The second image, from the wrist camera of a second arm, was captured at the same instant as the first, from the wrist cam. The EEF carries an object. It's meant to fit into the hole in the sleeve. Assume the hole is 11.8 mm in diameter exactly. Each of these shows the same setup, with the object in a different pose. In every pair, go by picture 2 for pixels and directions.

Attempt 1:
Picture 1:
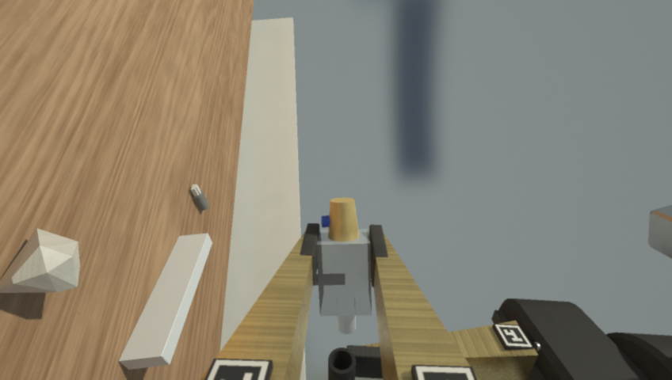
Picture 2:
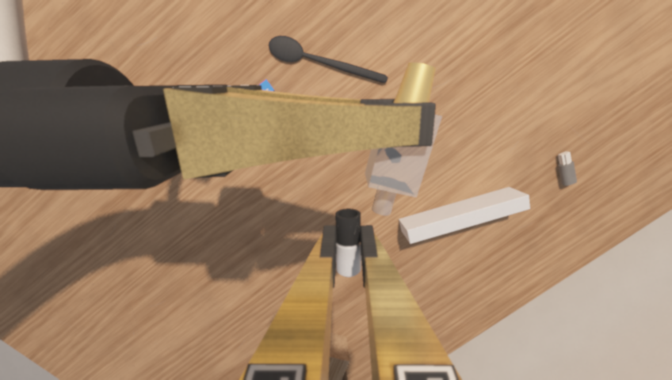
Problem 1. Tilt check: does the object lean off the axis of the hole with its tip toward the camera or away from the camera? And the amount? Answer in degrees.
toward, 4°
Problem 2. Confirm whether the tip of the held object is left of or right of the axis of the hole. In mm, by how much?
right, 19 mm
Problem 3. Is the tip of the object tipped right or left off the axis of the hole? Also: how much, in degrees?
left, 13°
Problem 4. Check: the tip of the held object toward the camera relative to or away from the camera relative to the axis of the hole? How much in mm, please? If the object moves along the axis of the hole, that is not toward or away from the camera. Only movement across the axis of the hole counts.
toward, 2 mm
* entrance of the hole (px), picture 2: [348, 213]
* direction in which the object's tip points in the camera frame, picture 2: [-0.21, 0.93, 0.30]

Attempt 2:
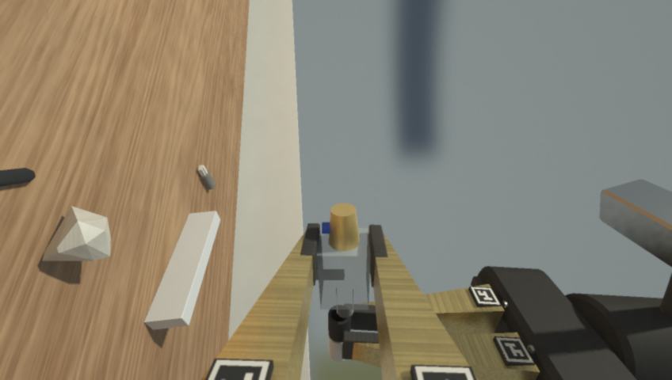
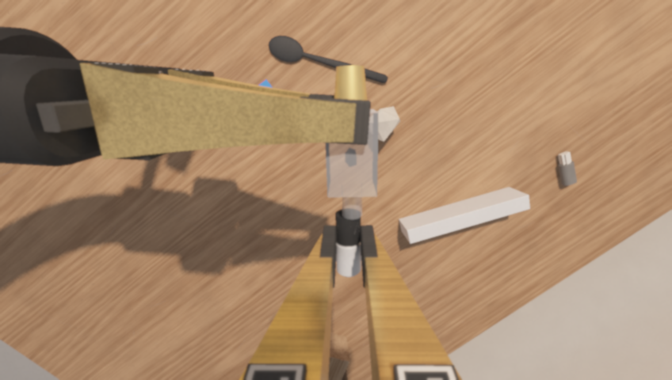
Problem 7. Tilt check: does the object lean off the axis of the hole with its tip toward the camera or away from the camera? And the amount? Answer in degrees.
toward, 2°
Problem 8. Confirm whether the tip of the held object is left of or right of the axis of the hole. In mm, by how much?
right, 2 mm
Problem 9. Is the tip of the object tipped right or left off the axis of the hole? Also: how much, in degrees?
0°
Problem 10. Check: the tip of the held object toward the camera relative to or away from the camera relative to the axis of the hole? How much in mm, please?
toward, 4 mm
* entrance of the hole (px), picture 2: [348, 213]
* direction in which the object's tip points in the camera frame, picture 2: [0.03, 0.95, 0.32]

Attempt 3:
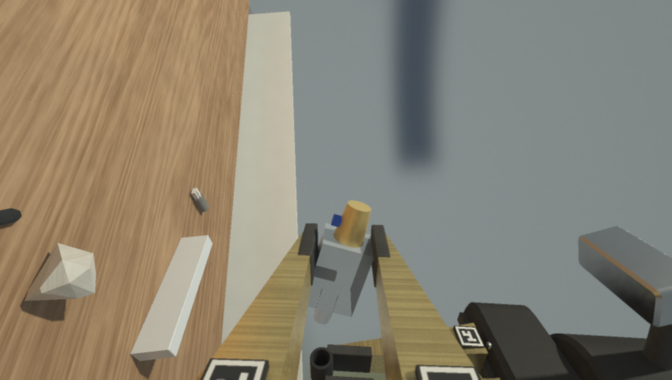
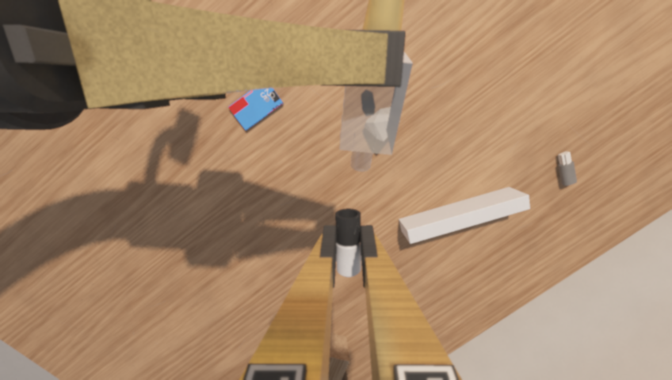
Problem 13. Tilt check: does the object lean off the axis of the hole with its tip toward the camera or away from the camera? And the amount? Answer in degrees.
away, 16°
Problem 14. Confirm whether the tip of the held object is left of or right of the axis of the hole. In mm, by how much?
right, 7 mm
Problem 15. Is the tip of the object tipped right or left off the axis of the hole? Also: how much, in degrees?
left, 7°
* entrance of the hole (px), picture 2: [348, 213]
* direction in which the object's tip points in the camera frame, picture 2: [-0.09, 0.80, 0.59]

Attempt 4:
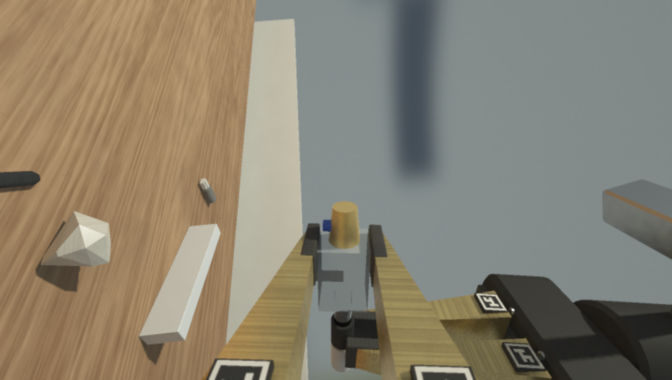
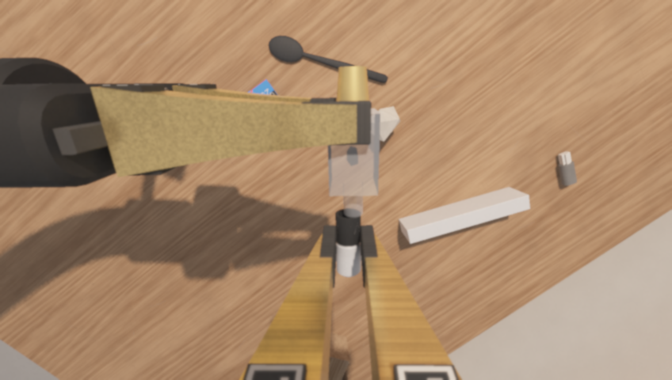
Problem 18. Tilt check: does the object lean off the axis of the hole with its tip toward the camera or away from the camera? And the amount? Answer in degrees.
0°
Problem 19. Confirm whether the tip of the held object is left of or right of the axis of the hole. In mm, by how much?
right, 3 mm
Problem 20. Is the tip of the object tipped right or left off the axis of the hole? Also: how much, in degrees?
0°
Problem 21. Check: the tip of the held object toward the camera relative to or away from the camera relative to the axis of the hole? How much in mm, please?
0 mm
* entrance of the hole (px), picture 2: [348, 213]
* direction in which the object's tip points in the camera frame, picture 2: [0.02, 0.94, 0.35]

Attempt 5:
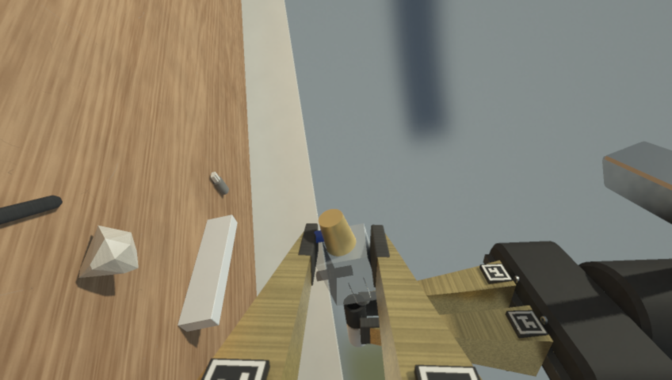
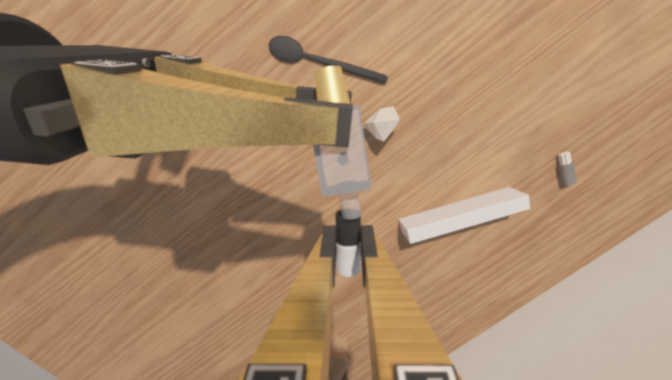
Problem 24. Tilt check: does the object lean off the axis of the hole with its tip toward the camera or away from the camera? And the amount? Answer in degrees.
toward, 9°
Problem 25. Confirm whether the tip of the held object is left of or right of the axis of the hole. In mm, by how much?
right, 2 mm
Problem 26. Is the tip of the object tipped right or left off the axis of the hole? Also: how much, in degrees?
right, 8°
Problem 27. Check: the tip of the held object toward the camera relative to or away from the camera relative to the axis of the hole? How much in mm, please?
toward, 7 mm
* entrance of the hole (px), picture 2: [348, 213]
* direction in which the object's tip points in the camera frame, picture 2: [0.16, 0.97, 0.19]

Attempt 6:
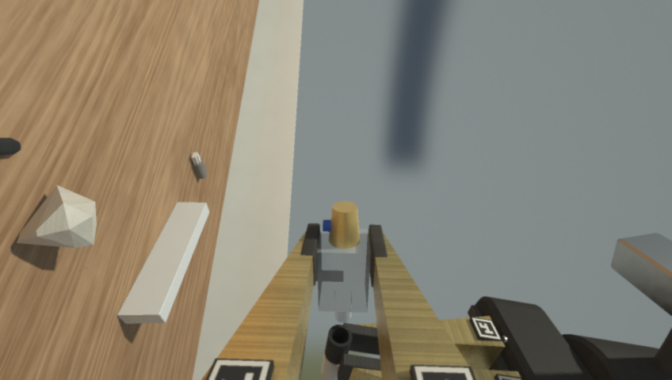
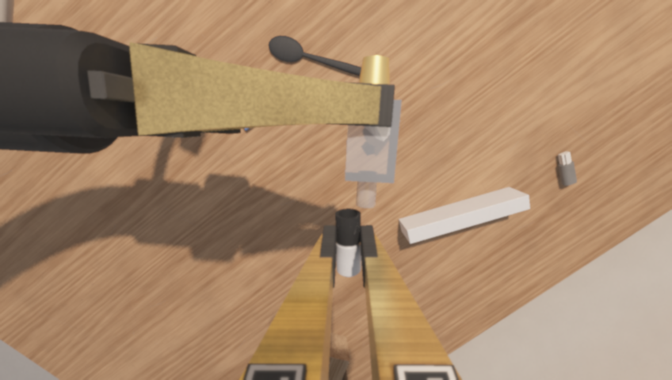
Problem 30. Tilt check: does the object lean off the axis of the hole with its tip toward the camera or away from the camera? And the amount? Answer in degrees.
toward, 8°
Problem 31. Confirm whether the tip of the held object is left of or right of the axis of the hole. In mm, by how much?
right, 10 mm
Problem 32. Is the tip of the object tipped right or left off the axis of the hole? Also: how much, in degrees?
left, 4°
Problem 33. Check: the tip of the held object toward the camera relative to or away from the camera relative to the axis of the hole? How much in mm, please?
0 mm
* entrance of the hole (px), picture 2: [348, 213]
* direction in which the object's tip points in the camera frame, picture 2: [-0.05, 0.97, 0.22]
